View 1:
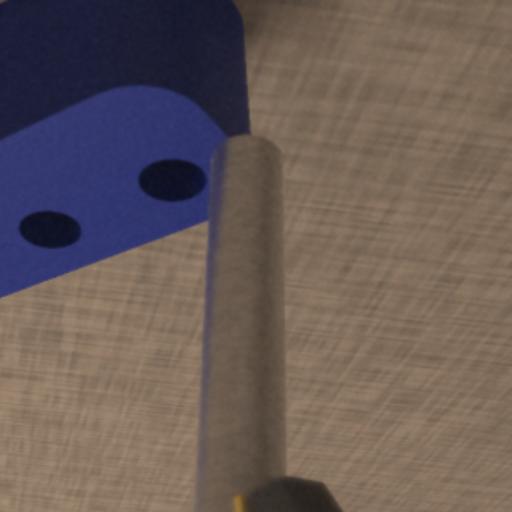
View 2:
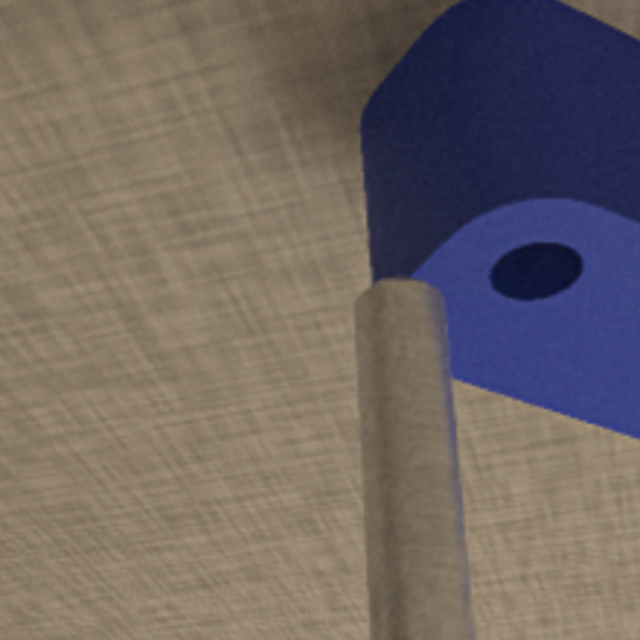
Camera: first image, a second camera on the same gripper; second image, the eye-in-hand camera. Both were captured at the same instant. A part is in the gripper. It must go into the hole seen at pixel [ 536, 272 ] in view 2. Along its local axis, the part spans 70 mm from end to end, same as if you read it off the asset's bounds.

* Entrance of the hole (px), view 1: (172, 180)
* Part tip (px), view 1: (247, 152)
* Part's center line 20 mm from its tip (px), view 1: (244, 276)
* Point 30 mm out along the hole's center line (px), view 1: (173, 365)
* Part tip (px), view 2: (398, 295)
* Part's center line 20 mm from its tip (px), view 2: (410, 473)
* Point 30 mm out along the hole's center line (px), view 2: (579, 525)
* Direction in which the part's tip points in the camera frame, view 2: [0.01, -0.88, 0.48]
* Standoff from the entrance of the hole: 5.1 mm
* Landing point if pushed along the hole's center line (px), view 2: (394, 256)
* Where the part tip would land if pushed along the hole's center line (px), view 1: (245, 124)

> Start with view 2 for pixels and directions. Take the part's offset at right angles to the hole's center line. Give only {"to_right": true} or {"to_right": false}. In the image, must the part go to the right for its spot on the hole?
{"to_right": true}

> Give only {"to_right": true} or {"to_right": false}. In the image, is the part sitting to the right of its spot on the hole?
{"to_right": false}

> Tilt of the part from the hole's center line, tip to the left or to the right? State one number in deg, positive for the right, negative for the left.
1

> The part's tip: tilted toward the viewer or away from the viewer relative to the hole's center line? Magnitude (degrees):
Toward, 4 deg

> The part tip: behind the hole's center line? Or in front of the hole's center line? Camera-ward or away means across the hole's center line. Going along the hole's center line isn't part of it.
In front

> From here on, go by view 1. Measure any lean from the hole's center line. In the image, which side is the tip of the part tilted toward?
Right
